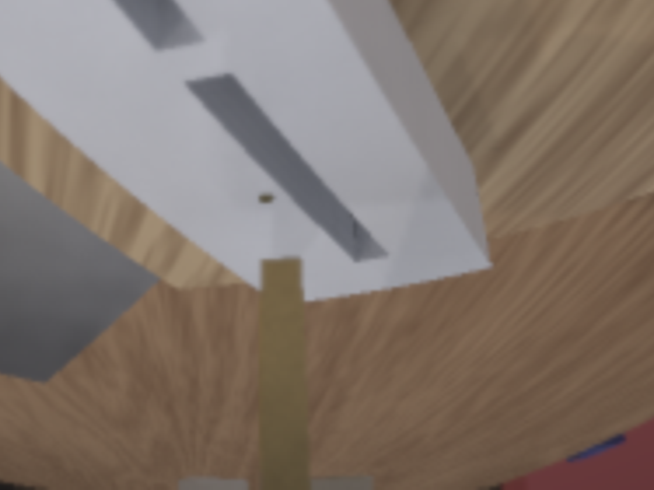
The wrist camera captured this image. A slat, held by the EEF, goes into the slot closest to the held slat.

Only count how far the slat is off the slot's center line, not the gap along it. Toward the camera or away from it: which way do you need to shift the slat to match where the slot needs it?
Toward

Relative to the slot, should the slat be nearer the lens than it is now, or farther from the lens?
Nearer

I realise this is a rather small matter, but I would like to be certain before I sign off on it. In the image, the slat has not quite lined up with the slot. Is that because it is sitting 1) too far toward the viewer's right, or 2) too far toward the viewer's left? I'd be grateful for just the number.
2

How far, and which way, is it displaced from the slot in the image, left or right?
4.4 mm left

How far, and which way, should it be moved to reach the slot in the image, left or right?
4.4 mm right
